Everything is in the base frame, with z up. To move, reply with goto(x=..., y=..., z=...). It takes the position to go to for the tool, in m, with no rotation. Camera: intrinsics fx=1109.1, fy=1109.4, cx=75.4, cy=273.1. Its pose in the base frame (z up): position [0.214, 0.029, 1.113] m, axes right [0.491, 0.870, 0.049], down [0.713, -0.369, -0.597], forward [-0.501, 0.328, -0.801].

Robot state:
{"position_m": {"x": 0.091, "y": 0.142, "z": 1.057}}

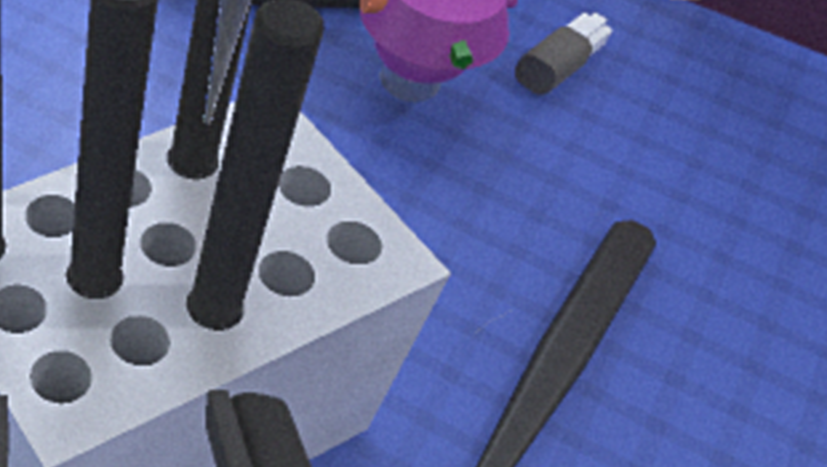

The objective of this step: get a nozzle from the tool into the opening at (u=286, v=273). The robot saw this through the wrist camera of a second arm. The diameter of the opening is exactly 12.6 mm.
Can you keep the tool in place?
goto(x=0.091, y=0.142, z=1.057)
